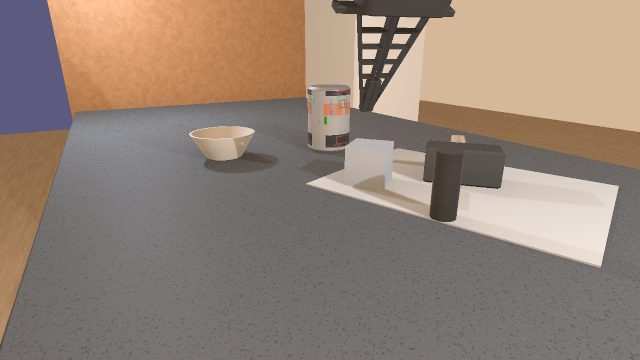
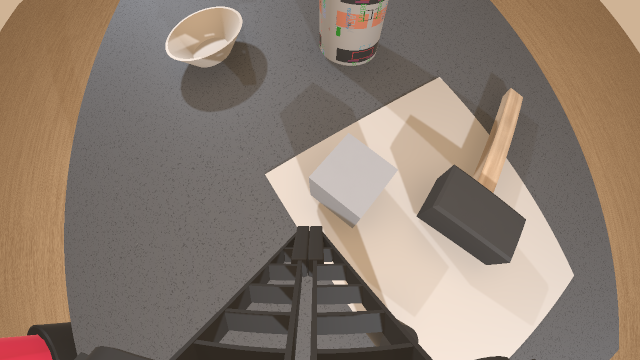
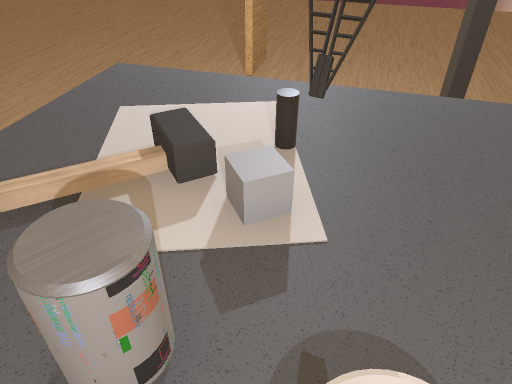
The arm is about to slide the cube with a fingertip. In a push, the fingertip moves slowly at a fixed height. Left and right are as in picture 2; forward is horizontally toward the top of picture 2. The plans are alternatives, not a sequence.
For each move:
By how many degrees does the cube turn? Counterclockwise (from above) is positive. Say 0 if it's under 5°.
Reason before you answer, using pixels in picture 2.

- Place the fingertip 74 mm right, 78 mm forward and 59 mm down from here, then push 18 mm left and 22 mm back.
Center of mass: (350, 183)
Path: (398, 150) to (380, 173)
Looking along the push, its line passes 16 mm left of the center of mass.
Pushing on the left turns it clockwise.
Answer: -21

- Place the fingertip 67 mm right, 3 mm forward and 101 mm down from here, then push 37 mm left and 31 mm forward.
Center of mass: (350, 183)
Path: (385, 242) to (345, 210)
Looking along the push, its line passes 18 mm left of the center of mass.
Pushing on the left turns it clockwise.
Answer: -24

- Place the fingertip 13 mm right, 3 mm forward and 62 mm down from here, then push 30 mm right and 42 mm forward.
Center of mass: (350, 183)
Path: (328, 240) to (365, 188)
Looking along the push, its line passes 13 mm right of the center of mass.
Pushing on the right turns it counterclockwise.
Answer: 32
